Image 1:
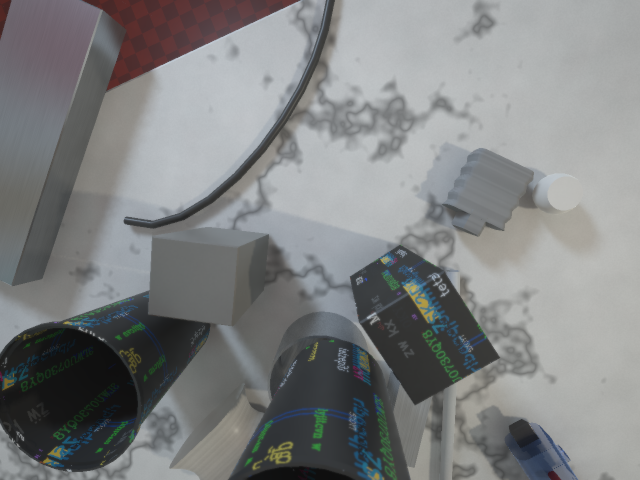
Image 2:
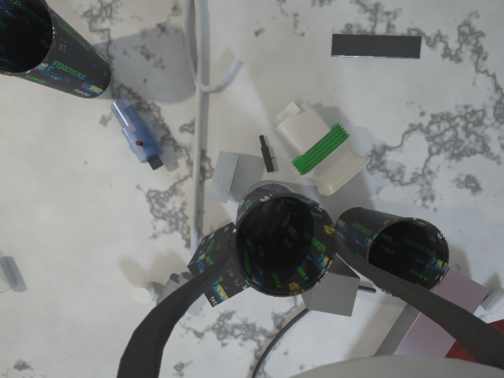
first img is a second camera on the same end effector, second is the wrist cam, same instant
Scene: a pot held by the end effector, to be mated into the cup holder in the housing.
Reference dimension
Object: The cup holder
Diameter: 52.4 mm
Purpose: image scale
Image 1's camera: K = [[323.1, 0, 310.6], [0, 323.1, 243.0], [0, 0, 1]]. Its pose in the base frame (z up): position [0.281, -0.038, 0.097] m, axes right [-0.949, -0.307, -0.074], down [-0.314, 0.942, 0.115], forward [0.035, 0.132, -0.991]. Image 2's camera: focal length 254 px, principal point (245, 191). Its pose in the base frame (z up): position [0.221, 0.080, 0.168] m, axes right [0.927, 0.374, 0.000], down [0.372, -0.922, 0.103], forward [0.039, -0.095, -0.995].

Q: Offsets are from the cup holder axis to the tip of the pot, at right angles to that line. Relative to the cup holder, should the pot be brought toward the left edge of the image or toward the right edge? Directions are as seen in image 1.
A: It should be brought toward the left edge.
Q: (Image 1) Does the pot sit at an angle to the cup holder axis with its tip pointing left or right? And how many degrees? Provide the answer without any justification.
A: 4 degrees right
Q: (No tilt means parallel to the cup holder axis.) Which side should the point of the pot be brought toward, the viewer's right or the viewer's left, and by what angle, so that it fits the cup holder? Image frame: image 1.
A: The viewer's left, 4°
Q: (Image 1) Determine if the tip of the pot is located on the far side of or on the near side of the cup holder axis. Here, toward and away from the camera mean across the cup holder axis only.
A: Near side
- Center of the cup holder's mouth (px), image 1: (320, 387)
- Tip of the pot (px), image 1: (335, 386)
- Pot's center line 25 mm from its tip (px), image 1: (331, 419)
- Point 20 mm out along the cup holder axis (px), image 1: (319, 412)
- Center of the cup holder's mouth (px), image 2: (271, 212)
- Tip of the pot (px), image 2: (263, 216)
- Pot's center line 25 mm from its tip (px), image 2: (268, 223)
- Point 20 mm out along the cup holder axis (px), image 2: (274, 217)
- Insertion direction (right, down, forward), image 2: [0.00, -0.10, 0.99]
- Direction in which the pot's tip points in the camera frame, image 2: [-0.07, -0.10, 0.99]
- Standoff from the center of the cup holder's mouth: 3.8 mm
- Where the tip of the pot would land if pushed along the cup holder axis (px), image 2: (263, 215)
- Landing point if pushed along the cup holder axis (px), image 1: (335, 382)
